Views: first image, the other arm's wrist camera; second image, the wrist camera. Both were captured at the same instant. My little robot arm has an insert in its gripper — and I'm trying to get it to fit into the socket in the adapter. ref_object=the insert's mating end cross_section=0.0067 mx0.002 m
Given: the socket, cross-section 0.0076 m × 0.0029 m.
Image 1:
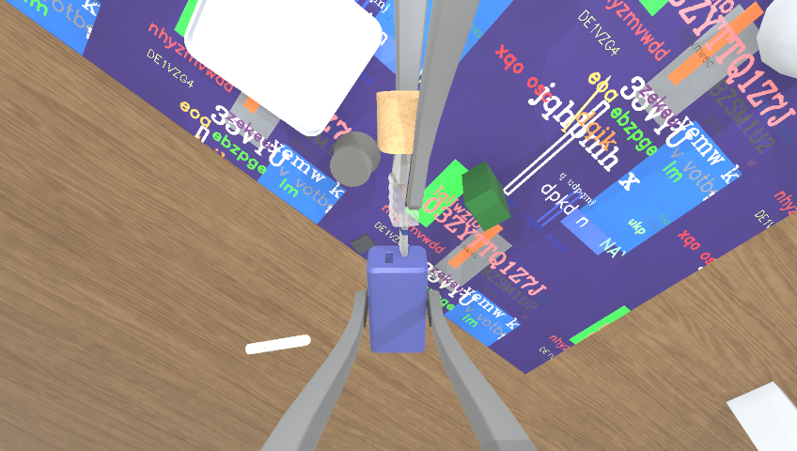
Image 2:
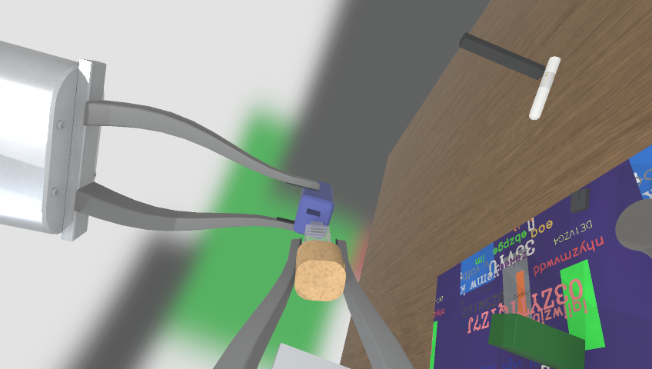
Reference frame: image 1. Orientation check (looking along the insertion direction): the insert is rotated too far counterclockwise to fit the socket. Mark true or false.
True

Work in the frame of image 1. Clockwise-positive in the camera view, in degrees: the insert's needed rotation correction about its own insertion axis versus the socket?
9°

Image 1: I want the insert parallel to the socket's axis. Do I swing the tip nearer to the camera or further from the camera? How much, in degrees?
further, 3°

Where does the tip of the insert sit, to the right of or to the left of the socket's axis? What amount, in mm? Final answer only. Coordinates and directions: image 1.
right, 5 mm

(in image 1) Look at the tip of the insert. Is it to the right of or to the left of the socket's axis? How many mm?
right, 5 mm

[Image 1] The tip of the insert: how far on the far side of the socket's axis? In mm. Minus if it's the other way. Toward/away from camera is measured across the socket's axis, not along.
3

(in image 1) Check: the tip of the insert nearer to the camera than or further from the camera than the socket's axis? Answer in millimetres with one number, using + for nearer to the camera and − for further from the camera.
-3

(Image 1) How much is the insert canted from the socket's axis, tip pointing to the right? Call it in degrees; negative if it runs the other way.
0

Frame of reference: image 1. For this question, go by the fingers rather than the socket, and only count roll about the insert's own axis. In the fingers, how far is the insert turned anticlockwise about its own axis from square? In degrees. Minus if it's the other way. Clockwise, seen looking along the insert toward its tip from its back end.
-5
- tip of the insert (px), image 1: [403, 252]
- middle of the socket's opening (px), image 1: [389, 257]
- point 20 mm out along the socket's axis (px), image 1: [388, 209]
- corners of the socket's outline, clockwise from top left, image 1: [385, 252], [393, 252], [392, 262], [384, 262]
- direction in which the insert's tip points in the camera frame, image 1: [0.00, 0.91, 0.42]
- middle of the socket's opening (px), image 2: [313, 212]
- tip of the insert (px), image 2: [316, 223]
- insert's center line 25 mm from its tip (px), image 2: [317, 243]
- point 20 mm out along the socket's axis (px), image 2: [312, 226]
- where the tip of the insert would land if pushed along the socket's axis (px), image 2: [316, 223]
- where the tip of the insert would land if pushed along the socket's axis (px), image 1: [403, 253]

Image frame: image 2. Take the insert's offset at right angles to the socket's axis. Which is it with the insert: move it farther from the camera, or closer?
Move it closer to the camera, 6 mm.

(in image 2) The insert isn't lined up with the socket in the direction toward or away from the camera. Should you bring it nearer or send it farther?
Nearer
